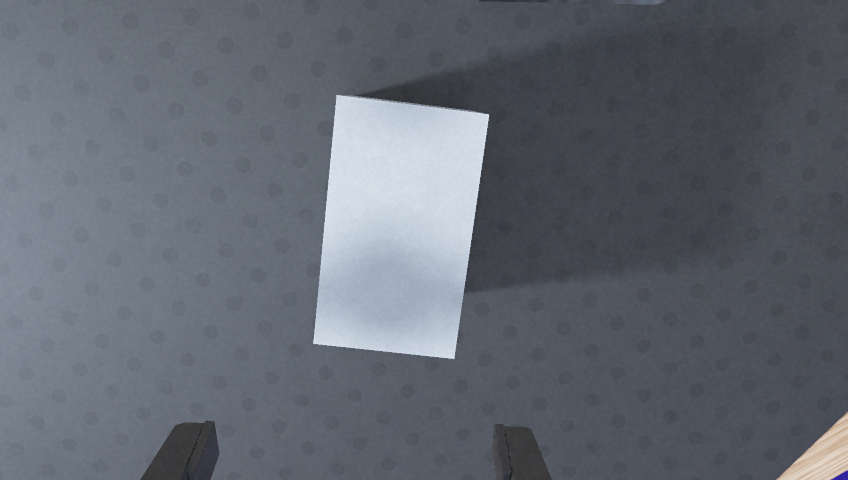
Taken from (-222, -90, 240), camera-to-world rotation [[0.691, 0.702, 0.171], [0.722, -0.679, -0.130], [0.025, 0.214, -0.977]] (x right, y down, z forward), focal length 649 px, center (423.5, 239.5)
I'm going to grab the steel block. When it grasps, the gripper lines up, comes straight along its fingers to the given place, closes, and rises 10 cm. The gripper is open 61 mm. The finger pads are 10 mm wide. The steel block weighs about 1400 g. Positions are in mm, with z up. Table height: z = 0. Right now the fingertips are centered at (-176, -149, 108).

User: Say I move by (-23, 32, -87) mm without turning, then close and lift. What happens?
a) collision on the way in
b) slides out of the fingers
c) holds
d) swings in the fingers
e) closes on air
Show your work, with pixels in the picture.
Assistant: Open fingertips: (304, 202) and (483, 205)
Their height above the table: 21 mm
Way in: clear.
The fingers overlap it by 43 mm from their tips.
Width at the pads: 42 mm
Once gripped, the pads press on it about 5° from head-on.
Weight: about 1400 g
Center of mass: (399, 214)
The pads can hold that.
Answer: c
